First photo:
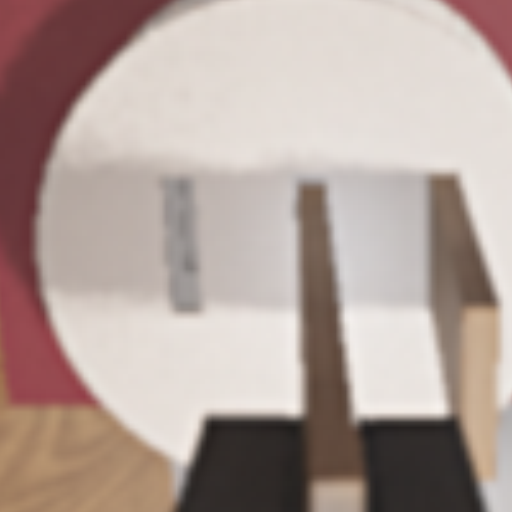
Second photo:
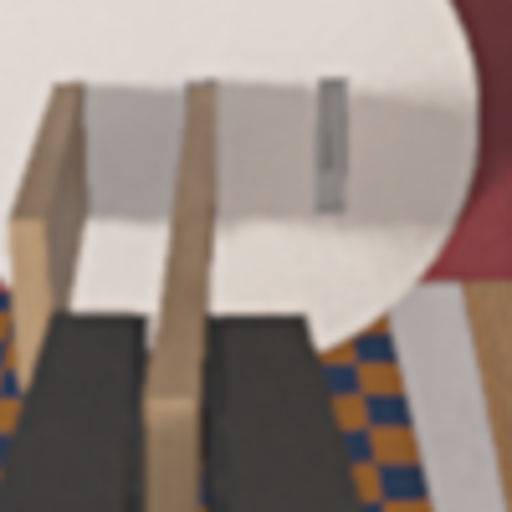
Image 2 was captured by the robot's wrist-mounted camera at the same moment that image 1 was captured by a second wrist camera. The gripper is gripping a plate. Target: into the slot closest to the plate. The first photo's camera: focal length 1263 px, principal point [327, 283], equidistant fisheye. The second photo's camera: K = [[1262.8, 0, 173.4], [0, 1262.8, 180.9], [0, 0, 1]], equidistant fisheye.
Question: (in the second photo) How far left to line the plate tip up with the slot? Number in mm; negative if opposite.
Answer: 0.2
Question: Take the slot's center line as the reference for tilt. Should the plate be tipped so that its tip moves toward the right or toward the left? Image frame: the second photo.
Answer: Its tip should move toward the left.
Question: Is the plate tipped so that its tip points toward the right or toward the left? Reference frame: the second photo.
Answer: Its tip points toward the right.
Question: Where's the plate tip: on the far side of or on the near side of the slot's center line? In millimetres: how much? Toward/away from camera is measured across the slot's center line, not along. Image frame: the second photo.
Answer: 0.2 mm to the near side
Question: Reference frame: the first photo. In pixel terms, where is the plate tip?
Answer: [311, 252]
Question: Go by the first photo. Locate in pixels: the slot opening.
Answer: [312, 245]
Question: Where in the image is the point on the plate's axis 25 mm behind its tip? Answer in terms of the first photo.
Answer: [315, 312]
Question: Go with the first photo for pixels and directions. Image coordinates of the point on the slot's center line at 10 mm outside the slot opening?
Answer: [311, 267]
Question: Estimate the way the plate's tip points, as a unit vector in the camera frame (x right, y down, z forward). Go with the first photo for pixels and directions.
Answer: [-0.04, -0.35, 0.94]
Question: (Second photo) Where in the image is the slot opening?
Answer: [201, 149]
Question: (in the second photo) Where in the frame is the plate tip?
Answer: [202, 154]
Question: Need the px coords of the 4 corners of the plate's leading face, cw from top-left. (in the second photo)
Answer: [189, 83], [218, 84], [216, 222], [187, 221]
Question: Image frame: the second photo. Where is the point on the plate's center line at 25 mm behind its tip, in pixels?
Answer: [197, 218]
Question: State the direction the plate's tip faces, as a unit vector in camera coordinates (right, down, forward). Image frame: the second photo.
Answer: [0.05, -0.37, 0.93]
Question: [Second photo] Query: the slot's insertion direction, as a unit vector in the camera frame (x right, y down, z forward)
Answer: [0.01, -0.36, 0.93]
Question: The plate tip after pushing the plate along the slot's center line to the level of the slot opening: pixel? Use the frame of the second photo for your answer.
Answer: [202, 148]
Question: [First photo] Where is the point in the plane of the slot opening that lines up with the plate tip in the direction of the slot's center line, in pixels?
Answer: [311, 246]
